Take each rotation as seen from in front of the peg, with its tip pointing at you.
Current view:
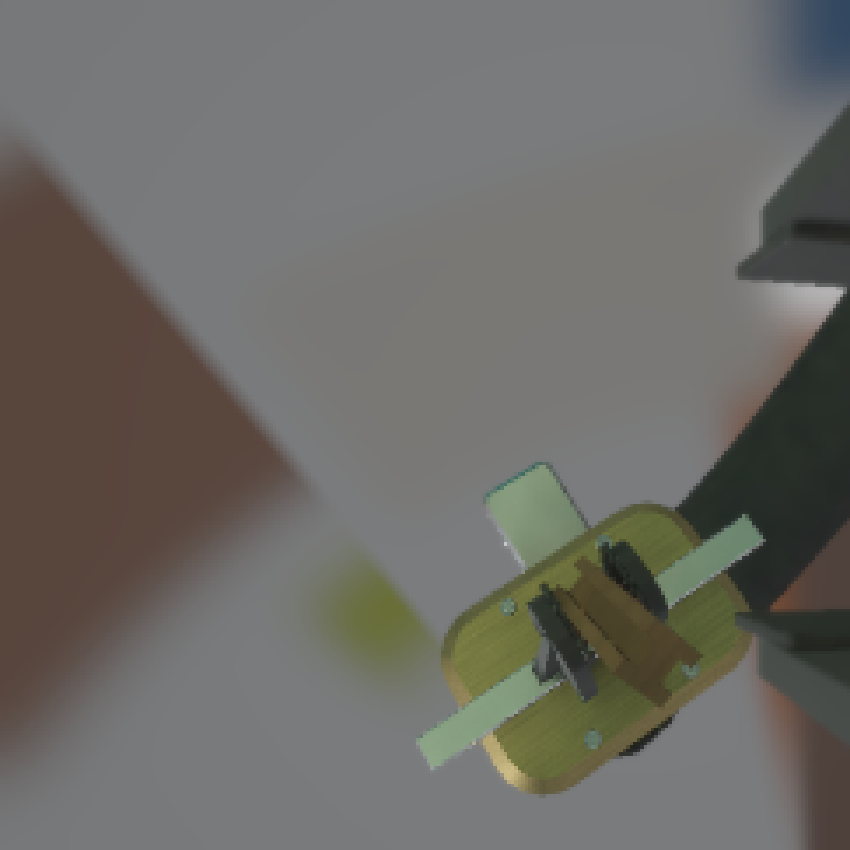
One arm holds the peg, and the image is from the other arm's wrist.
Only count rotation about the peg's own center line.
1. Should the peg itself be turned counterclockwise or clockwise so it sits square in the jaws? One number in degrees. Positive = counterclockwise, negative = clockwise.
-19
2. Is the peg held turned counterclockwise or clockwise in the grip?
Counterclockwise
